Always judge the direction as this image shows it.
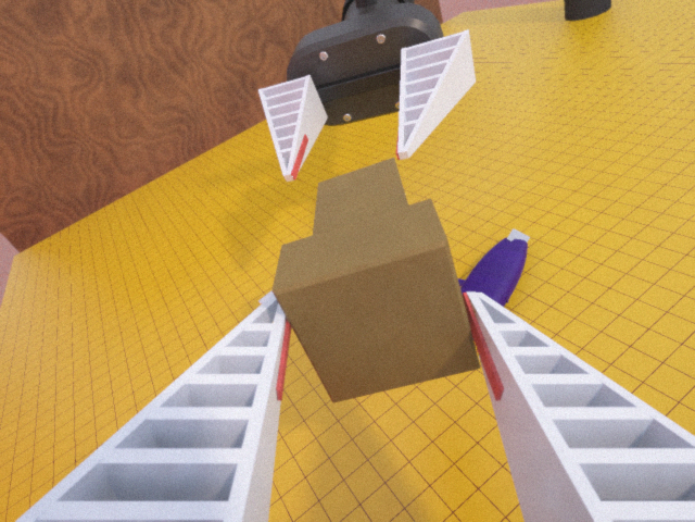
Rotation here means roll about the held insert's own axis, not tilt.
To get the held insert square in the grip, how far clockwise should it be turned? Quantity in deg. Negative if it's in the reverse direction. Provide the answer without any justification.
20

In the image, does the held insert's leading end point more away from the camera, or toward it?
away
